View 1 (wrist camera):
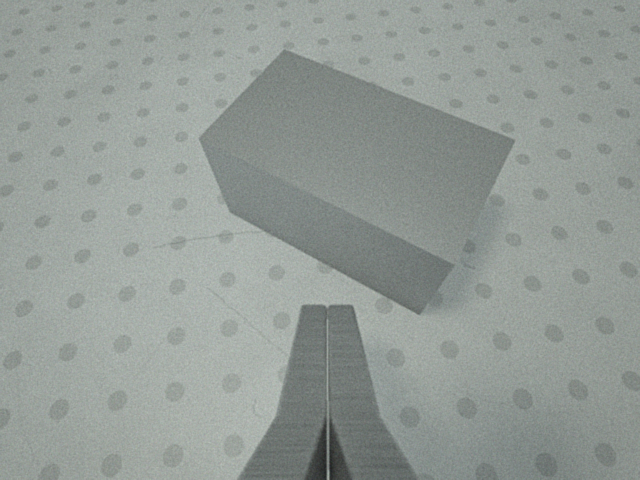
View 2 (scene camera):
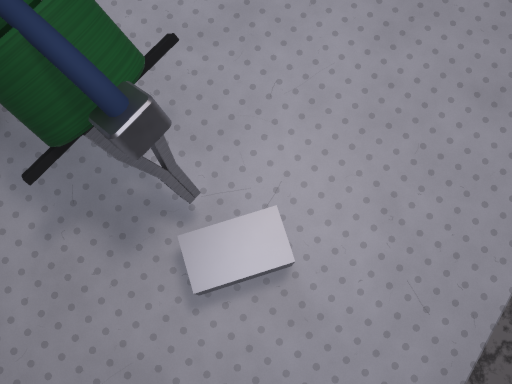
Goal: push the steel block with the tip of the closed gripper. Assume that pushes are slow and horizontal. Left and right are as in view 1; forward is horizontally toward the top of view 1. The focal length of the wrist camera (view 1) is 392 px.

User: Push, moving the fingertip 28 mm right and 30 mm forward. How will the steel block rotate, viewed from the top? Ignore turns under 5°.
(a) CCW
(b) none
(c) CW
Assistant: a

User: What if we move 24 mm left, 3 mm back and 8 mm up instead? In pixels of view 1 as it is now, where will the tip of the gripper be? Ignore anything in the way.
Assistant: (206, 343)

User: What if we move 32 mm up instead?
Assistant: (327, 283)

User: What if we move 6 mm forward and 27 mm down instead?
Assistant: (327, 339)

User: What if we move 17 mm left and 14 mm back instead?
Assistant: (245, 404)
